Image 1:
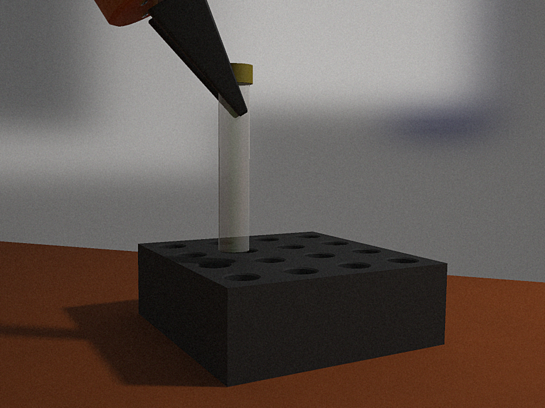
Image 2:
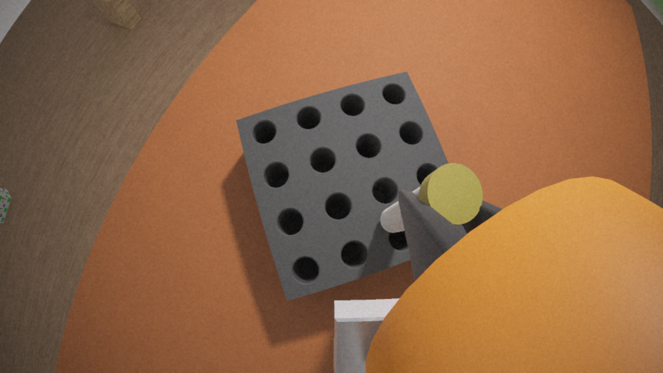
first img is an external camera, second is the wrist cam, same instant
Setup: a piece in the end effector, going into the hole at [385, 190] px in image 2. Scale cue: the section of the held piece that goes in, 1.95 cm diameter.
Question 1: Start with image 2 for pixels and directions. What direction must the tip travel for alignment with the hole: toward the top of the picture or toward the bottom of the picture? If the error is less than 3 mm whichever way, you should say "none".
up

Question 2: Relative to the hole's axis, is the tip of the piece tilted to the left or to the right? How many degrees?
0 degrees

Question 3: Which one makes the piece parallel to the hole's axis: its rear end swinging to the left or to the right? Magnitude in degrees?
0 degrees

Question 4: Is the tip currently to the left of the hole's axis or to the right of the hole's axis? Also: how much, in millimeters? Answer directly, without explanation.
right, 3.8 mm
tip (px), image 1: (233, 251)
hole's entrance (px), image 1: (268, 259)
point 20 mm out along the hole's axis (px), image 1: (269, 229)
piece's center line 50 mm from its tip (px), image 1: (233, 173)
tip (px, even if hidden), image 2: (392, 219)
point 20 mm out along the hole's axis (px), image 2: (390, 185)
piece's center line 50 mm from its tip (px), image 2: (409, 212)
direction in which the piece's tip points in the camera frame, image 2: [0.00, 0.19, 0.98]
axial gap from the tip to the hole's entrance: 6.8 mm
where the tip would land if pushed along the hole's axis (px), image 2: (390, 220)
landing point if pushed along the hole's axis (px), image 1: (233, 261)

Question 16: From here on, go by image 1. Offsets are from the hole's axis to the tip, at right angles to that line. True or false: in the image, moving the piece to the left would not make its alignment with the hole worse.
False

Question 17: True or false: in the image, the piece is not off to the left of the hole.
False
